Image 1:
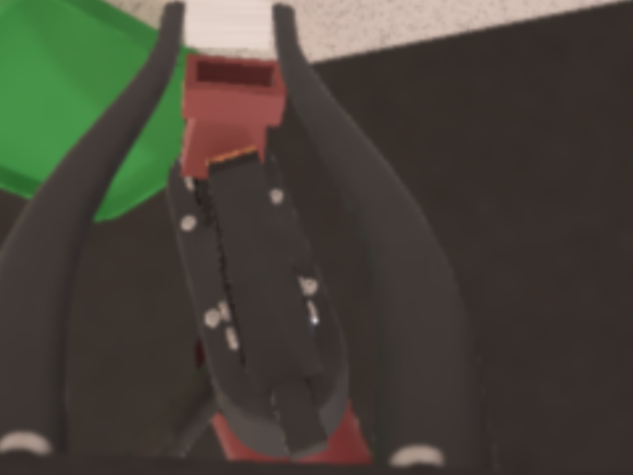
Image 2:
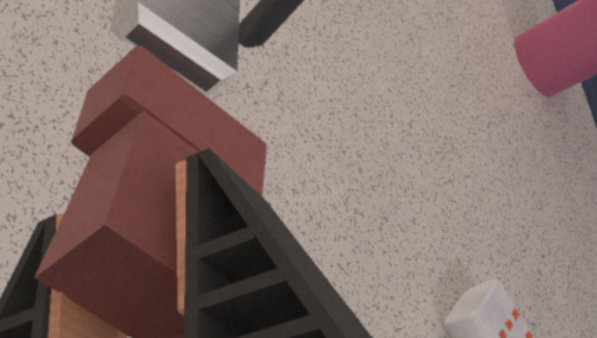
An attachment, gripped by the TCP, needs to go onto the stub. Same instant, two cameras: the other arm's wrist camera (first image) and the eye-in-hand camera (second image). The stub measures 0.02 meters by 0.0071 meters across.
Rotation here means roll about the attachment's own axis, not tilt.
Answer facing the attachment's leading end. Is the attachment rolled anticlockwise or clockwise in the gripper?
clockwise
